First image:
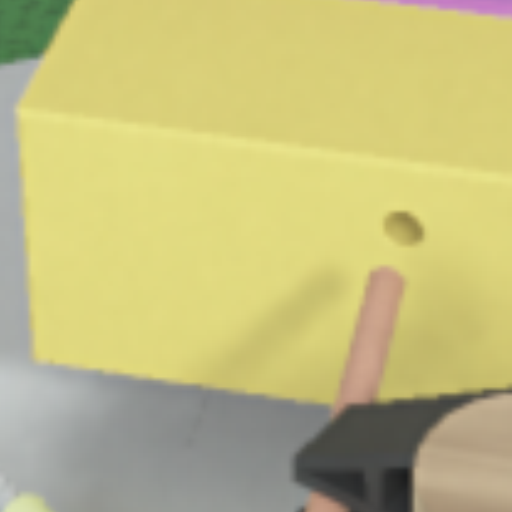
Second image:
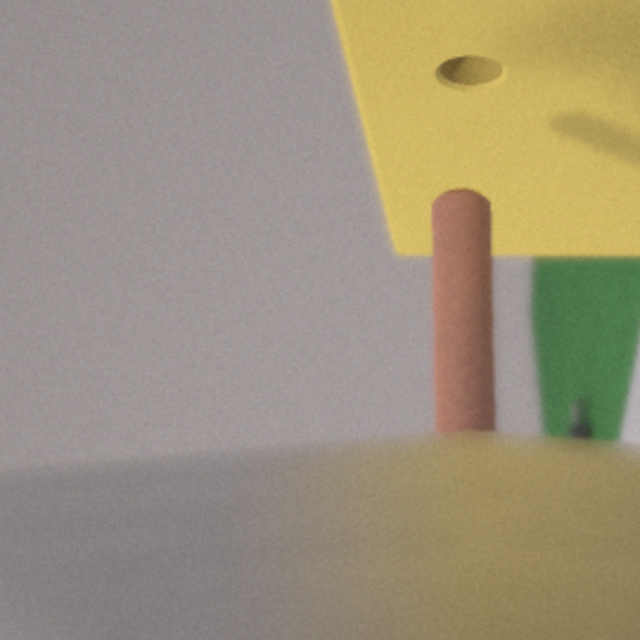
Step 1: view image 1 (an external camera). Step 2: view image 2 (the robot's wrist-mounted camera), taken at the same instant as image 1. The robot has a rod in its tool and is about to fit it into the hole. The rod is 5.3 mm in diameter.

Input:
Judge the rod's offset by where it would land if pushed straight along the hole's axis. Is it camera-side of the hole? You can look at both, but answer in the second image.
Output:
Yes.
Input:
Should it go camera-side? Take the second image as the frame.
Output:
No.
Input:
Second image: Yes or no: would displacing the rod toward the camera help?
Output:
No
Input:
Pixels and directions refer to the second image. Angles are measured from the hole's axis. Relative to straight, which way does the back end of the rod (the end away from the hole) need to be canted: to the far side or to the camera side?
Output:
Far side
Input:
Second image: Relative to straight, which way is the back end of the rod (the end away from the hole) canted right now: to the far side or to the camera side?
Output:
Camera side
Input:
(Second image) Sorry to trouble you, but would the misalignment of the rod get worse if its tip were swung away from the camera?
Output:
Yes
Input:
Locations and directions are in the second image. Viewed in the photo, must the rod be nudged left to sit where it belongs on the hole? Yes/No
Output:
No
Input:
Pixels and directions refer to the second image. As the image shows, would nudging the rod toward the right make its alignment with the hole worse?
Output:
No
